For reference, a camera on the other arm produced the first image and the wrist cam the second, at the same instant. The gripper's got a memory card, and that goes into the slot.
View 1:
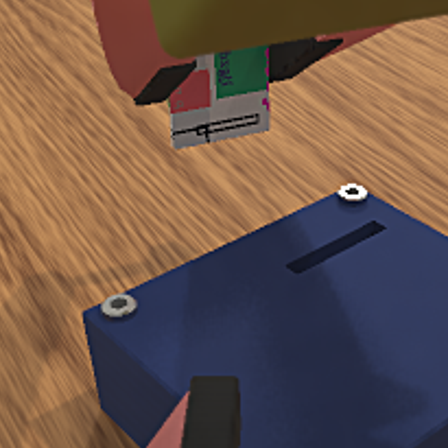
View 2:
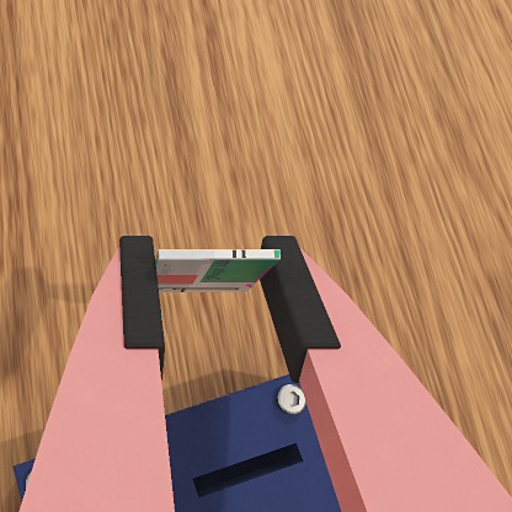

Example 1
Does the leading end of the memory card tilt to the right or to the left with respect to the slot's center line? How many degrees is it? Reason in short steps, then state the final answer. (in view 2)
Leading end at (197, 287)
30 mm back along its center line: (217, 256)
If it were straight, that would be at (217, 255)
The difference has a component of 0.6 px to the right
At about 5.0 px/mm, that's 0.6 / 5.0 = 0.1 mm
Its back end leans asin(0.1 / 30) = 0° that way
Answer: 0°

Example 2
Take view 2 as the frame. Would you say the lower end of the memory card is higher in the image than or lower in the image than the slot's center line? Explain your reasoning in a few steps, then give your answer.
Leading end at (197, 287), slot at (248, 469)
Gap along the axis ≈ 7.9 mm
Pushed straight in, it lands at (192, 294)
Its miss has a component of 175.5 px toward the top of the picture
Scale that way ≈ 4.22 px/mm
Offset = 175.5 / 4.22 = 41.6 mm
Answer: Higher

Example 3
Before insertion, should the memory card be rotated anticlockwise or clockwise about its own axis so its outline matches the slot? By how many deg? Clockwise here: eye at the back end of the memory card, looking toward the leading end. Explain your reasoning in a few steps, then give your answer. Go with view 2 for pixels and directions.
Across its leading end, its midline runs from (148, 287) to (245, 287)
Matched to the slot, that would run from (150, 302) to (242, 273)
So it's rolled about 17° clockwise
Answer: 17° anticlockwise

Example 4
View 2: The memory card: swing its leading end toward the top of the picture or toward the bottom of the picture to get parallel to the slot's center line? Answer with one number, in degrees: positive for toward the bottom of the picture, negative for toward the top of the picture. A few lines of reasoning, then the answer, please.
Leading end at (197, 287)
30 mm back along its center line: (217, 256)
If it were straight, that would be at (217, 255)
The difference has a component of 0.8 px toward the bottom of the picture
At about 4.84 px/mm, that's 0.8 / 4.84 = 0.2 mm
Its back end leans asin(0.2 / 30) = 0° that way
Answer: 0
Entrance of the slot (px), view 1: (337, 246)
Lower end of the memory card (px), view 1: (221, 138)
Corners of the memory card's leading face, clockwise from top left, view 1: (171, 146), (266, 127), (269, 130), (174, 150)
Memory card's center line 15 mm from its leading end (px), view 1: (218, 79)
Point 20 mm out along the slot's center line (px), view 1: (339, 163)
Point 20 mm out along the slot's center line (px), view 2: (268, 475)
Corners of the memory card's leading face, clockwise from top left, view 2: (148, 283), (245, 283), (246, 292), (148, 292)
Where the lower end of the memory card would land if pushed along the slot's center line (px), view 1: (223, 167)

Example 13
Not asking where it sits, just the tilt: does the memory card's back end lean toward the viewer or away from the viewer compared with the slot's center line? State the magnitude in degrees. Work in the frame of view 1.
0°
